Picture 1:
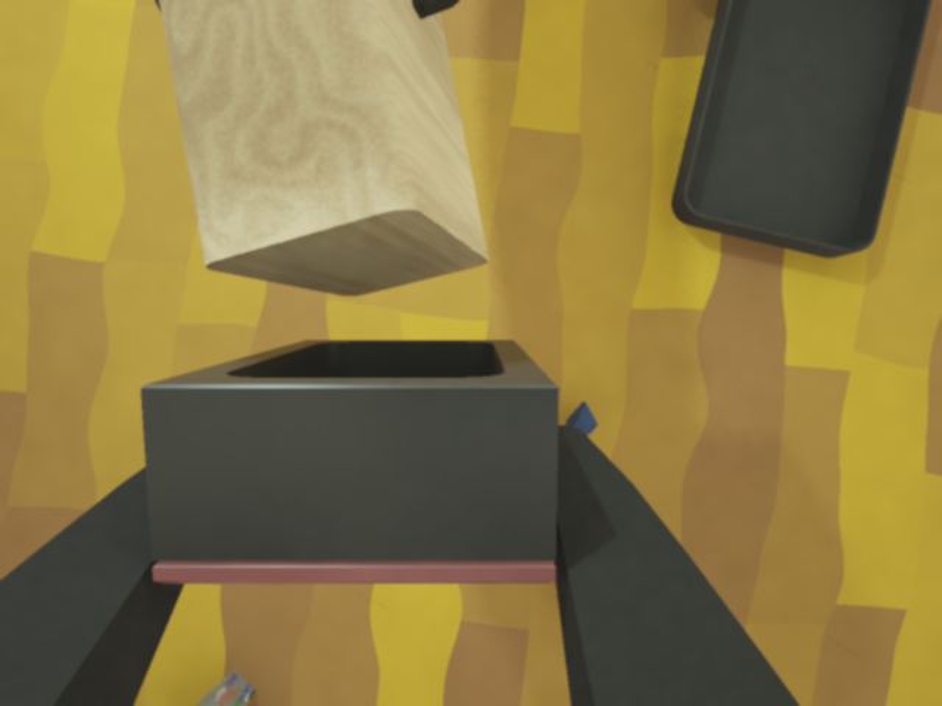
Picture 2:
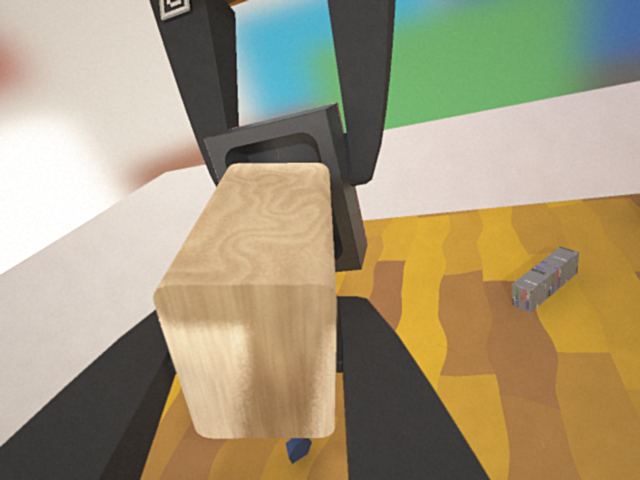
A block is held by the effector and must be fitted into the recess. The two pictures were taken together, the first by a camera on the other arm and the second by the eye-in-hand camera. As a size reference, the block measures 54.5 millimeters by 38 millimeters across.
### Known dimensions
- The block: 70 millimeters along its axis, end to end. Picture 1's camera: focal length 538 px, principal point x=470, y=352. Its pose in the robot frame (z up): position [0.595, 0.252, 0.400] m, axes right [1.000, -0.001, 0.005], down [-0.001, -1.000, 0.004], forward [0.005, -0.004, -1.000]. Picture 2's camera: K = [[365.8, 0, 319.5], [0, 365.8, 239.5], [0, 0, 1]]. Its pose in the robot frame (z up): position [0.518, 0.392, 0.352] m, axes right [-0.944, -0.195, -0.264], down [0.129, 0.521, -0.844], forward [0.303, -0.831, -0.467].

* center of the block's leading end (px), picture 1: x=372, y=264
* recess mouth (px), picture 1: x=390, y=354
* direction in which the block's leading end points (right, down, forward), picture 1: [0.19, 0.98, -0.04]
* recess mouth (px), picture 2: x=284, y=206
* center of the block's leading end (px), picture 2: x=281, y=228
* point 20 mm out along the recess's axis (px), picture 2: x=269, y=224
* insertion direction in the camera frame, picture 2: [0.22, -0.43, 0.88]
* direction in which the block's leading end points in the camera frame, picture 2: [0.00, -0.53, 0.85]
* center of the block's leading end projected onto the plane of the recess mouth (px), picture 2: x=294, y=212
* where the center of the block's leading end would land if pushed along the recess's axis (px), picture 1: x=374, y=352

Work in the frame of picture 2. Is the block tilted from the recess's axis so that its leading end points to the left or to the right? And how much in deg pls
left, 13 degrees

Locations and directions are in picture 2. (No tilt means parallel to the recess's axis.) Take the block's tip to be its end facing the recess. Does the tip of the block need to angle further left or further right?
Further right

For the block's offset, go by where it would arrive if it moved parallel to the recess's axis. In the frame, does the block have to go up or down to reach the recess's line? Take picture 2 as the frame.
It has to go up in the frame.

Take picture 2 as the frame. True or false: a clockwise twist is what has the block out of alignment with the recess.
True

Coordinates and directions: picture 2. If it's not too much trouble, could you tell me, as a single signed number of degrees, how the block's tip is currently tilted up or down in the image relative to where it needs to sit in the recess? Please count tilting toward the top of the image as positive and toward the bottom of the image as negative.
+6°

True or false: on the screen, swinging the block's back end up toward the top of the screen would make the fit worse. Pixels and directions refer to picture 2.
False

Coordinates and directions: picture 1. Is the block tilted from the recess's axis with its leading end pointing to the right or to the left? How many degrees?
right, 9 degrees

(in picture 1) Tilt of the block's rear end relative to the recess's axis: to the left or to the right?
left

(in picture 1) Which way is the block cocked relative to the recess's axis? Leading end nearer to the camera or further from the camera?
nearer
